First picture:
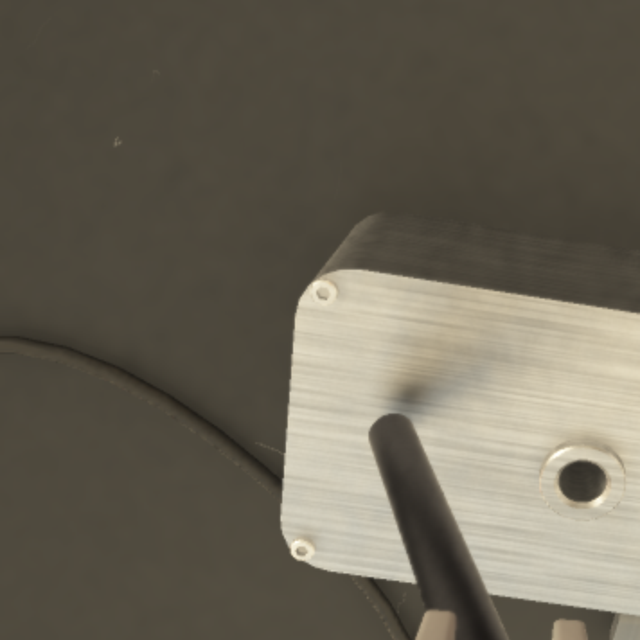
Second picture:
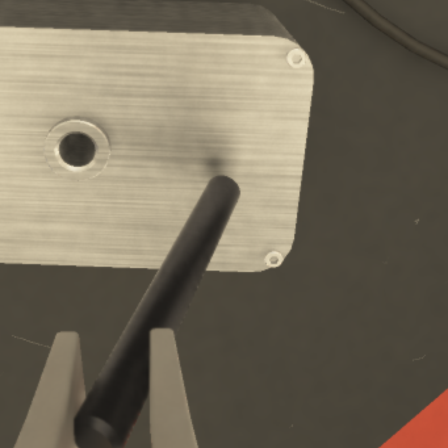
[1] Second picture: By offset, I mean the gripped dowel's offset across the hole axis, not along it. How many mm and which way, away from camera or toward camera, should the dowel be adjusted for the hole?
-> 8.6 mm toward the camera.
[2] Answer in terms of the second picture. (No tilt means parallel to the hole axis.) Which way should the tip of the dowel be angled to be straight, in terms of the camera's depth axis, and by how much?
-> Away from the camera, 3.4°
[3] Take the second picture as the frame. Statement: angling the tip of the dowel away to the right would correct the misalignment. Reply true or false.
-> false
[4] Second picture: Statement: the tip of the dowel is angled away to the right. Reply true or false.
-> true
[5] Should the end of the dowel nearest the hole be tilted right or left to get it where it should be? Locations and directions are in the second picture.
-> left
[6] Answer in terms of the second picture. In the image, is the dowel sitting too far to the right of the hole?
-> Yes
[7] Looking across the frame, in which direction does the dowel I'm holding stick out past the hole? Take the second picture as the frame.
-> To the right.
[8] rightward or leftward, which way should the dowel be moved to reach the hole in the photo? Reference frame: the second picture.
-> leftward
